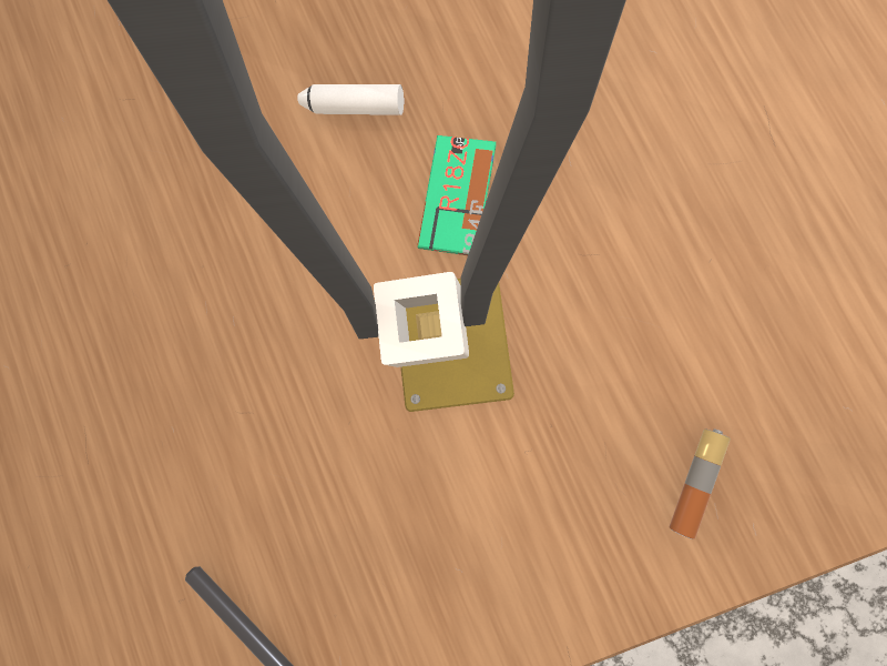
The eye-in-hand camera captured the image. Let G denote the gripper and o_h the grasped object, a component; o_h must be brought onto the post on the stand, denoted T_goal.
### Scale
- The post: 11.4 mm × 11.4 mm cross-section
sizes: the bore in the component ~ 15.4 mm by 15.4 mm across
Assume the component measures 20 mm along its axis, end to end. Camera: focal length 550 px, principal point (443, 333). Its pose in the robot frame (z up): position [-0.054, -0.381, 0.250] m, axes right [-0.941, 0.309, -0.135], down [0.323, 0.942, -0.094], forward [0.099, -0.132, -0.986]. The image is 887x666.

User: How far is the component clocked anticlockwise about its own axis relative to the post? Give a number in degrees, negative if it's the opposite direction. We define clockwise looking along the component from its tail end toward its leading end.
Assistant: 0
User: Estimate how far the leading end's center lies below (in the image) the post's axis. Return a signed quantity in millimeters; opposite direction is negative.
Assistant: -0.4
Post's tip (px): (430, 326)
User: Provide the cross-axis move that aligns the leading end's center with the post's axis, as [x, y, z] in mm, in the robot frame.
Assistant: [-1.1, 0.8, 0.0]
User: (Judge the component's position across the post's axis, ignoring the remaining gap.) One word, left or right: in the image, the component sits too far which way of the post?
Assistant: left
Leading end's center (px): (427, 324)
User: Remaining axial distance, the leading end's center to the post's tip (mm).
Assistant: Unclear when looking along the axis: probably 0 to 19 mm. A side view would settle it.
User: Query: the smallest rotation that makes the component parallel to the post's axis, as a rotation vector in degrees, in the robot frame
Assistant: [-1, 0, 0]
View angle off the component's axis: 12°
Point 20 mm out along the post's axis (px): (421, 320)
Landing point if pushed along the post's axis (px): (427, 325)
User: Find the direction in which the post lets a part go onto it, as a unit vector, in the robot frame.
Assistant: [0.00, 0.00, -1.00]
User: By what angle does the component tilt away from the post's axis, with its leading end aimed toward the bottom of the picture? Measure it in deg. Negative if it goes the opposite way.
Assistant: 1
